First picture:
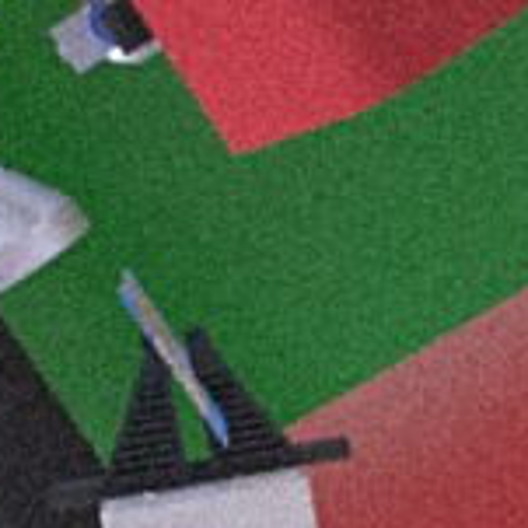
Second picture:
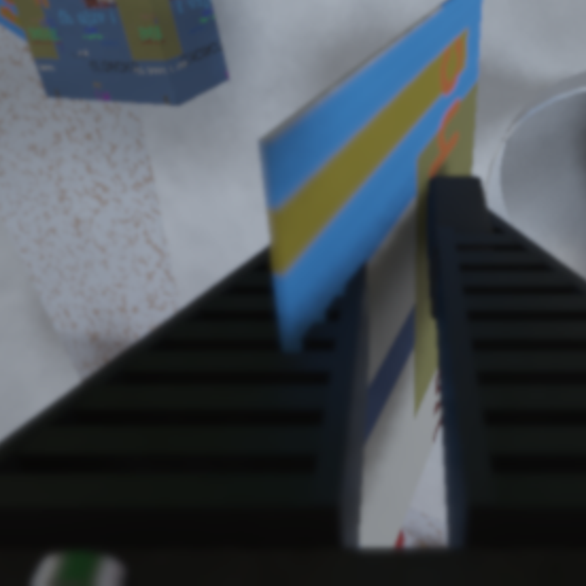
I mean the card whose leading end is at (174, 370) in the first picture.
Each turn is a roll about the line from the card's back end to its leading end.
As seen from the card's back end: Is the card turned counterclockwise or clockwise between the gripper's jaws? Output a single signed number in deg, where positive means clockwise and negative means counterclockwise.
+24
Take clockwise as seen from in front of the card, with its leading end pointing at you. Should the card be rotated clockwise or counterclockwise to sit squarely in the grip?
clockwise
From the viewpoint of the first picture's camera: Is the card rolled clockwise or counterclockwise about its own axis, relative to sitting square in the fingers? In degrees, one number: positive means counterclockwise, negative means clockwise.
+24
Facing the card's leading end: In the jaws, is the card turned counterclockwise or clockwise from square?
counterclockwise
